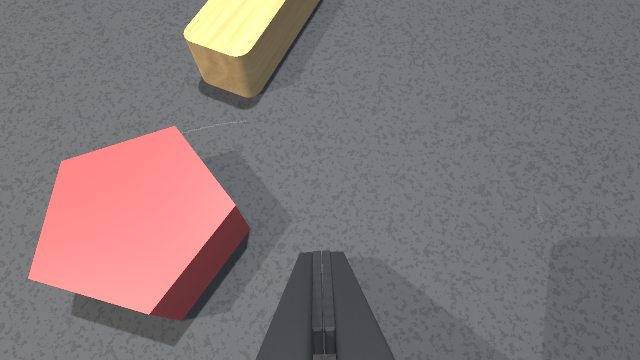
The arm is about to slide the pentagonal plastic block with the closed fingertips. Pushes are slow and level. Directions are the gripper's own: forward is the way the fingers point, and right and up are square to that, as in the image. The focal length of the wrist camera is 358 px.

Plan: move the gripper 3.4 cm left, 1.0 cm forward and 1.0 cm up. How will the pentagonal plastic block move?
It slides, and turns counterclockwise by about 10° (seen from above).

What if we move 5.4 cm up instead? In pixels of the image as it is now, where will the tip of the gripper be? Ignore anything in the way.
(315, 46)
